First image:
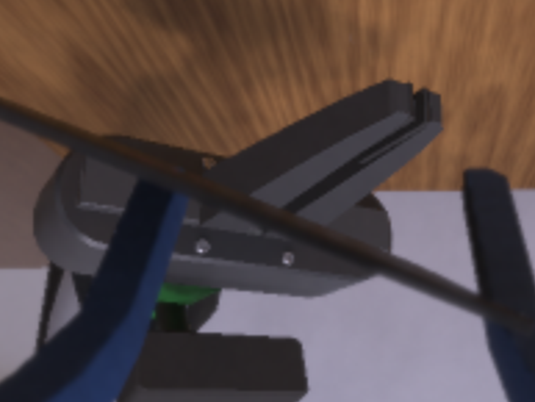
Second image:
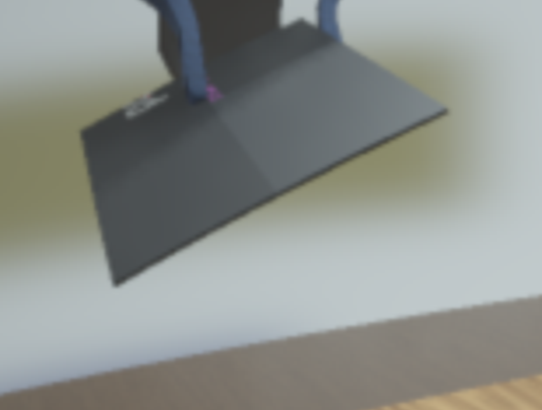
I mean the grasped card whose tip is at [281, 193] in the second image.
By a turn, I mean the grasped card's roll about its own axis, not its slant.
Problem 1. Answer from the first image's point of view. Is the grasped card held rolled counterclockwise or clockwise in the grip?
clockwise
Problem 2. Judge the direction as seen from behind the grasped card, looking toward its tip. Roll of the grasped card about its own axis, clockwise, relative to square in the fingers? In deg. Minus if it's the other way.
22
